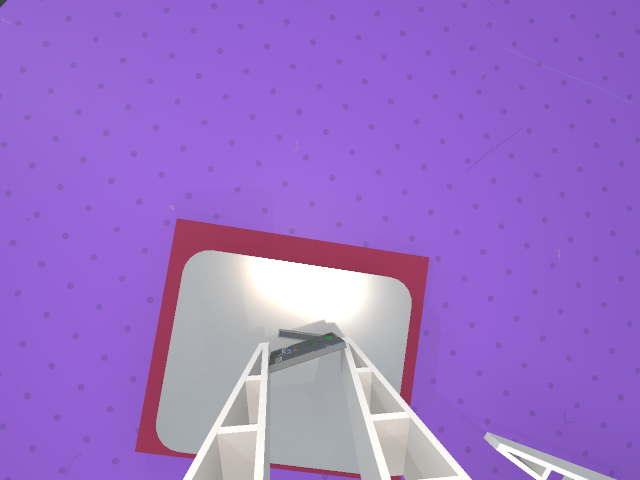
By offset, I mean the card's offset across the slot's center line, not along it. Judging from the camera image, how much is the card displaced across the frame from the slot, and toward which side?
3.4 mm toward the left
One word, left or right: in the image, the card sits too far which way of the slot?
left
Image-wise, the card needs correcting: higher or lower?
Higher
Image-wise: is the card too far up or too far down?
Too far down
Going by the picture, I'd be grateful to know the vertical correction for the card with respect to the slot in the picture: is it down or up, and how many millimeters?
Up, 2.1 mm
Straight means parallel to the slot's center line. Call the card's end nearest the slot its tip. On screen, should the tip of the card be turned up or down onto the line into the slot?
up
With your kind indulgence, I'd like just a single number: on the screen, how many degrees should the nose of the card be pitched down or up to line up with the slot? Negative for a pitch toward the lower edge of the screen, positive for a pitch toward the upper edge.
+5°
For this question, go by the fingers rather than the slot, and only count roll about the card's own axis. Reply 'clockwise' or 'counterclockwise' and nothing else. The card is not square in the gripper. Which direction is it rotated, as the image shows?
counterclockwise
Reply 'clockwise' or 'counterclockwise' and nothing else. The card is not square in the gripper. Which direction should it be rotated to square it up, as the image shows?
clockwise
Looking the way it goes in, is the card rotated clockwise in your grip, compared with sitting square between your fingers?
No
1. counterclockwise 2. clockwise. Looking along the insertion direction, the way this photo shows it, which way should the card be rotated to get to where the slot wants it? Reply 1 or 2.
2
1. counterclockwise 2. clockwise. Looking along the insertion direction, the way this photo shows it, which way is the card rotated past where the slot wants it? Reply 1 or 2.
1
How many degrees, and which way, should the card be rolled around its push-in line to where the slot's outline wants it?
25° clockwise.
